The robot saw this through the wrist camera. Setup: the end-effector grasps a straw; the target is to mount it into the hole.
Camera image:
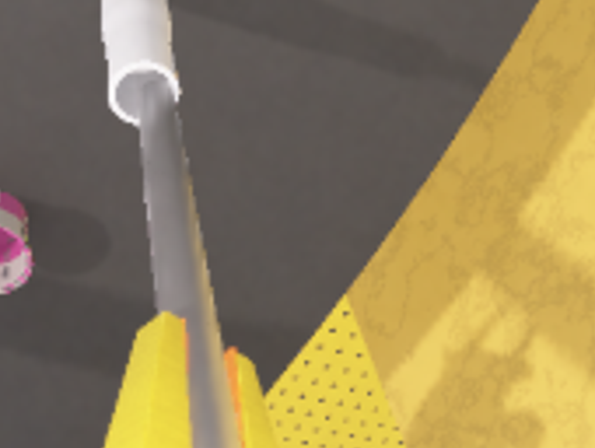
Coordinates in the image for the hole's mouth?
[144, 94]
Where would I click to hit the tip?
[155, 97]
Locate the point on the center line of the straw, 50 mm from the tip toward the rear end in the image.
[169, 199]
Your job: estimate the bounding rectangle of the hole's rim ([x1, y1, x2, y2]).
[114, 68, 173, 119]
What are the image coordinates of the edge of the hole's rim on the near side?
[140, 68]
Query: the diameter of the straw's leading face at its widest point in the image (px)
38 px
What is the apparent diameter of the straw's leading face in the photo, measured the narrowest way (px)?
33 px
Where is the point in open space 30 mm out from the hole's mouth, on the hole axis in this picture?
[150, 150]
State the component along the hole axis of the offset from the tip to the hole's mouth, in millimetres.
0.1 mm
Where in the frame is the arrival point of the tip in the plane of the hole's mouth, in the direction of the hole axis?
[155, 97]
